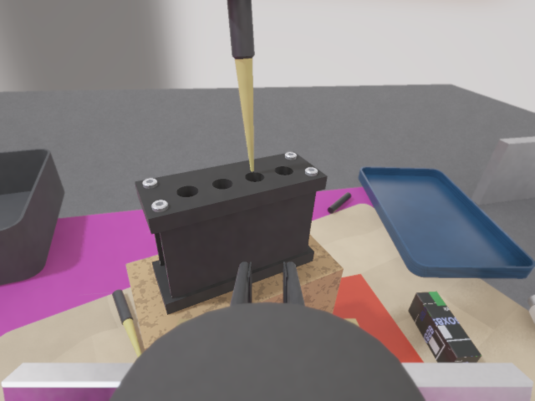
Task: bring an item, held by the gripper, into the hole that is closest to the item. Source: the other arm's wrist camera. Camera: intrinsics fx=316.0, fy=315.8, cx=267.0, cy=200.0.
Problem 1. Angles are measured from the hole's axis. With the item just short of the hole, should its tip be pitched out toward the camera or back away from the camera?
Back away from the camera
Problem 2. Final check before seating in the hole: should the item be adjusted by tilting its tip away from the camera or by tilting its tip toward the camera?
It should be adjusted by tilting its tip 5.8° away from the camera.
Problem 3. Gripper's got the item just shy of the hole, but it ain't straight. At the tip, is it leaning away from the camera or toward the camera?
Toward
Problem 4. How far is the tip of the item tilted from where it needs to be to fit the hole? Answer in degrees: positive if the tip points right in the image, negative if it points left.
+5.3°
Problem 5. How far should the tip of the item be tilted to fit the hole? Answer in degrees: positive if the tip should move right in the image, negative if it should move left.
-5.3°
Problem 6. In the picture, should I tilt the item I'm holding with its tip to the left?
Yes
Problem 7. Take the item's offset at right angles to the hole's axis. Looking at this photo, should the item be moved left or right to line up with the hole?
It should be moved right.
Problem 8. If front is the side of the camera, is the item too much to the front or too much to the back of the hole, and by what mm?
Too much to the back, 2.9 mm.
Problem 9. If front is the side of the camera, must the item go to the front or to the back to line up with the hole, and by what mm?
To the front, 2.9 mm.
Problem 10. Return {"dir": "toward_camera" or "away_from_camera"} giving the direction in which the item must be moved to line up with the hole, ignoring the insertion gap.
{"dir": "toward_camera"}
